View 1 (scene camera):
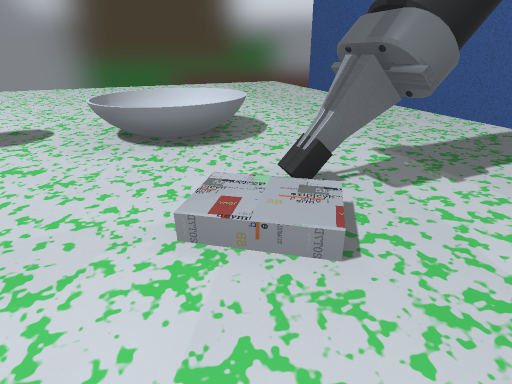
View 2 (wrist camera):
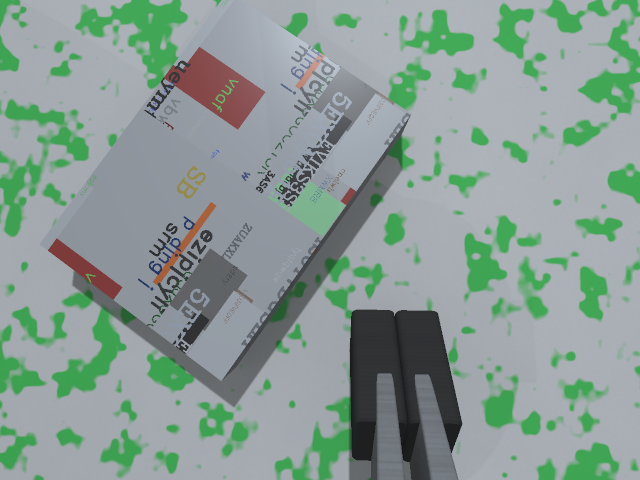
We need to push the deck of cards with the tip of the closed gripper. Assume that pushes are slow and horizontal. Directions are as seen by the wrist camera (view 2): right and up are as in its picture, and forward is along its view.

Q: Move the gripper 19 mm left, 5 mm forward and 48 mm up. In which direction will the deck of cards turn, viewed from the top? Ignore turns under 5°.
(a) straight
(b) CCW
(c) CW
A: b
